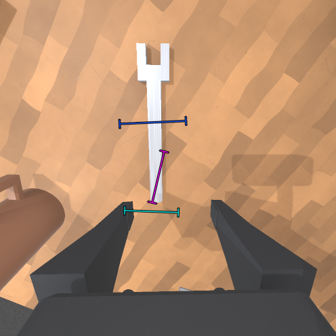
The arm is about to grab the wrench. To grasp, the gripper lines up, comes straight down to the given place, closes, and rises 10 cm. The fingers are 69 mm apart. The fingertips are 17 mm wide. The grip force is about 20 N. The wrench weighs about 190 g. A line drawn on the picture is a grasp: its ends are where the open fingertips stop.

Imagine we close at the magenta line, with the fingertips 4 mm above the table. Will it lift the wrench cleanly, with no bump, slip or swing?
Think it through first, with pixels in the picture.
Open fingertips: (152, 202) and (164, 151)
Way in: a finger hits the wrench at (161, 151).
Answer: No
